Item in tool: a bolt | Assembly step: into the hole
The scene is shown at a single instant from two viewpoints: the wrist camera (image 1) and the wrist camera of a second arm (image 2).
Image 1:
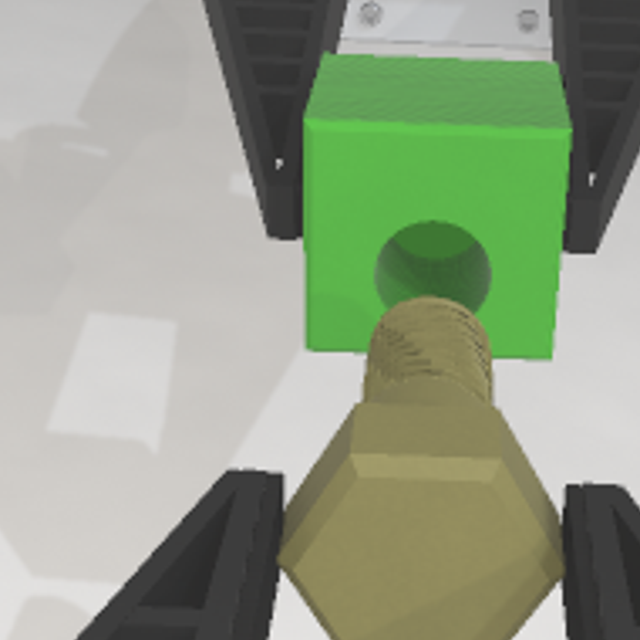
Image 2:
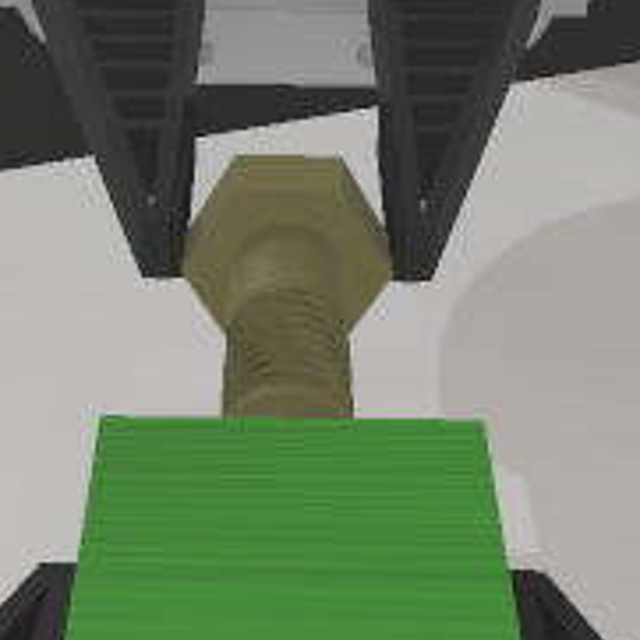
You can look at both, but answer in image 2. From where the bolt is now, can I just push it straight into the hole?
Yes. It's lined up and straight, so push it straight in.
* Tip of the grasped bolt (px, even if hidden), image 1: (429, 350)
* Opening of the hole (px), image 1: (432, 276)
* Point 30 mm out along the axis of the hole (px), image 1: (428, 372)
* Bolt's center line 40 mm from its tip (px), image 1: (423, 520)
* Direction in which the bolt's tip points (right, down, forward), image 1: [0.02, -0.49, 0.87]
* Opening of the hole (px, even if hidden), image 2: (287, 578)
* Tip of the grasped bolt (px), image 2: (287, 442)
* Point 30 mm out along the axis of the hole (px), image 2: (287, 410)
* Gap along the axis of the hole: 23.7 mm
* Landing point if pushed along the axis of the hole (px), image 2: (287, 579)
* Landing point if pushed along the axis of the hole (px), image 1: (432, 277)
